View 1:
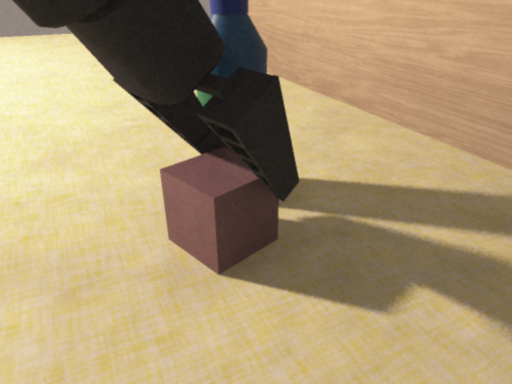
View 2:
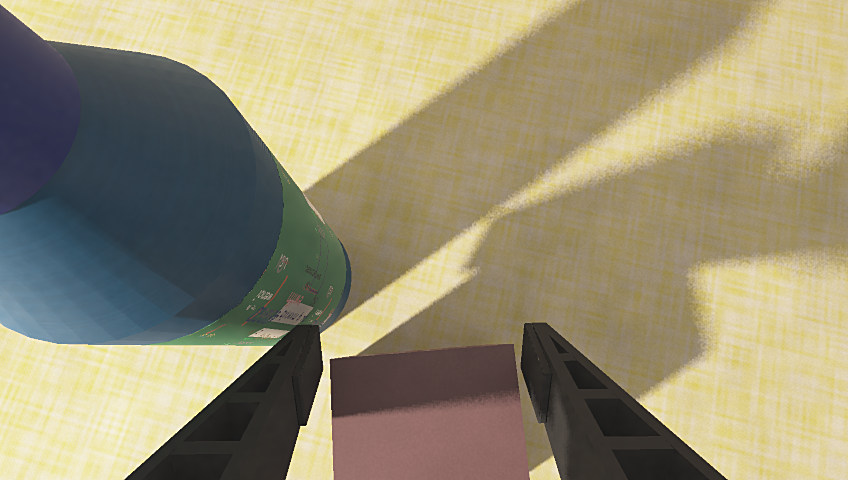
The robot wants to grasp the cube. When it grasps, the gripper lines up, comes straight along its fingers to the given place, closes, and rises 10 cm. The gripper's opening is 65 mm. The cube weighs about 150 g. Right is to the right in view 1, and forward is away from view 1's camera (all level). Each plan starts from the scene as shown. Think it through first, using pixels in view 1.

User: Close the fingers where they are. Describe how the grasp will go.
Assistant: Open fingertips: (224, 158) and (284, 187)
Their height above the table: 44 mm
Way in: clear.
The fingers overlap it by 20 mm from their tips.
Width at the pads: 55 mm
Once gripped, the pads press on it head-on.
Weight: about 150 g
Center of mass: (221, 205)
The pads can hold that.
Answer: It's held firmly, and lifts cleanly.

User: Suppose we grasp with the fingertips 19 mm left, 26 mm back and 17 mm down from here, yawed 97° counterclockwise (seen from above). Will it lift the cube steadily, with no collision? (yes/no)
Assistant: Open fingertips: (184, 231) and (255, 194)
Their height above the table: 26 mm
Way in: clear.
The fingers overlap it by 37 mm from their tips.
Width at the pads: 55 mm
Once gripped, the pads press on it head-on.
Weight: about 150 g
Center of mass: (221, 205)
The pads can hold that.
Answer: yes

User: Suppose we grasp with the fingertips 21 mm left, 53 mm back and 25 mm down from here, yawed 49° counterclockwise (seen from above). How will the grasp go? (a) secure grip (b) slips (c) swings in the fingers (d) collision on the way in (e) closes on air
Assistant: Open fingertips: (165, 244) and (269, 244)
Their height above the table: 19 mm
Way in: clear.
The fingers overlap it by 23 mm from their tips.
They meet a corner or a slope.
That's too steep for friction to hold.
Answer: b

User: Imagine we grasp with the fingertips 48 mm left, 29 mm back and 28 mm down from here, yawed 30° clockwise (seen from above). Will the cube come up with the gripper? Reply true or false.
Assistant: Open fingertips: (180, 204) and (182, 256)
Their height above the table: 16 mm
Way in: clear.
The fingers overlap it by 28 mm from their tips.
They meet a corner or a slope.
That's too steep for friction to hold.
Answer: false

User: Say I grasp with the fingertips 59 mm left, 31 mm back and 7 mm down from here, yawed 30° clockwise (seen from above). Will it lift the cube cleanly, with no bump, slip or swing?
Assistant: Open fingertips: (162, 180) and (159, 230)
Their height above the table: 36 mm
Way in: clear.
The fingers overlap it by 10 mm from their tips.
They meet a corner or a slope.
That's too steep for friction to hold.
Answer: No
